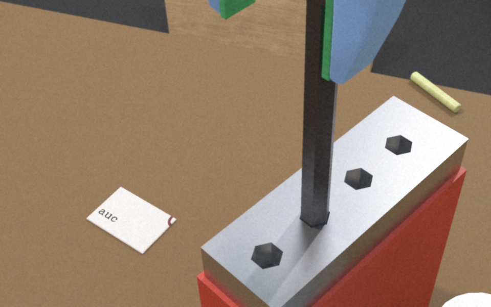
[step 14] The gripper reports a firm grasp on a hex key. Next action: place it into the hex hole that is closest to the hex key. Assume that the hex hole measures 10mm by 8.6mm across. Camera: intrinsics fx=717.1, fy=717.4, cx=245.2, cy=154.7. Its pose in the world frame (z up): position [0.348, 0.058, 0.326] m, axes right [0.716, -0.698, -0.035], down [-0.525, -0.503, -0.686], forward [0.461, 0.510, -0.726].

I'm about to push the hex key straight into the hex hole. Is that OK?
Yes. It's lined up and straight, so guide it straight in.

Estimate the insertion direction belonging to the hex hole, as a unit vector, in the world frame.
[0.00, 0.00, -1.00]

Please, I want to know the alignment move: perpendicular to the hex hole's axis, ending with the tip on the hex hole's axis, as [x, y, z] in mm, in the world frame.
[0.1, 0.0, 0.0]

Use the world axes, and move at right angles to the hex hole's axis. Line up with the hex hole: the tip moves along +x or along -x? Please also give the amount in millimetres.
0.1 mm +x

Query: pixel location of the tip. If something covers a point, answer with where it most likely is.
[314, 215]

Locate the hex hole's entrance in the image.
[314, 215]

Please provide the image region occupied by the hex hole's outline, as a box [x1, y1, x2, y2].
[299, 203, 329, 227]

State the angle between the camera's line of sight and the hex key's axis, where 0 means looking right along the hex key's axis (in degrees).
39.0

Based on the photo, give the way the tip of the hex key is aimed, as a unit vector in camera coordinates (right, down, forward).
[0.04, 0.69, 0.72]

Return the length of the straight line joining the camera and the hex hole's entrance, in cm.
22.3 cm

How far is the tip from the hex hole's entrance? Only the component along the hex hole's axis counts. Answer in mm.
0.2 mm

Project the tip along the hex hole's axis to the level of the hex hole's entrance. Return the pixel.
[314, 215]

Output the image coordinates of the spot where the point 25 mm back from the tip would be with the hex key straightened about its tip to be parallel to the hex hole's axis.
[317, 159]

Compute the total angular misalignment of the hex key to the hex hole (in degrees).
0.4
